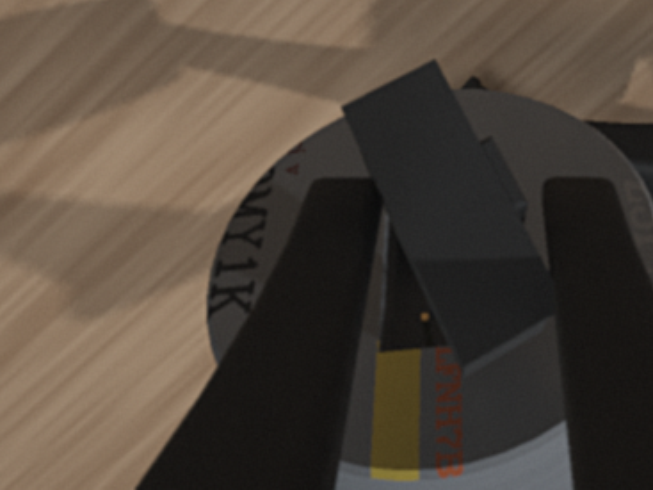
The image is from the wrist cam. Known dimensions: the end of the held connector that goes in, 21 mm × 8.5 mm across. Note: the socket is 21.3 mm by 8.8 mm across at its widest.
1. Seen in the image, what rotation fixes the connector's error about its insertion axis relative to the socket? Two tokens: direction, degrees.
clockwise 25

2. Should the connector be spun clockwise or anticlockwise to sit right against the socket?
clockwise

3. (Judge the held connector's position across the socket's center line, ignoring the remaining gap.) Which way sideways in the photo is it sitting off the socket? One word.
right

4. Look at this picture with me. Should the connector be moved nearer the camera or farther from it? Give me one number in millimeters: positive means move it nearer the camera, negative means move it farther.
-5.7 mm

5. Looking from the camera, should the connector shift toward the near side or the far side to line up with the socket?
Far side

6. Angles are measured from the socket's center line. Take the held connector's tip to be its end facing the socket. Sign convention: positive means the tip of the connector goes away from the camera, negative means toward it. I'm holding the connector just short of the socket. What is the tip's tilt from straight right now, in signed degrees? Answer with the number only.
30

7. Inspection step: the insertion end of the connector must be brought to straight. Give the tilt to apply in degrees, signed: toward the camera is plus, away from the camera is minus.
30°

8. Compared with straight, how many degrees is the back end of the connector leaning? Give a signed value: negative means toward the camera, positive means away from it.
-30°

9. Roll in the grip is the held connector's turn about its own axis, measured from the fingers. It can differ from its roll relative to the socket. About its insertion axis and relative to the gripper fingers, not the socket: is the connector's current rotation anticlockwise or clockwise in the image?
anticlockwise

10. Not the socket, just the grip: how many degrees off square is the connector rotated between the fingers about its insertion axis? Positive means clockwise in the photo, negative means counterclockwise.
-28°
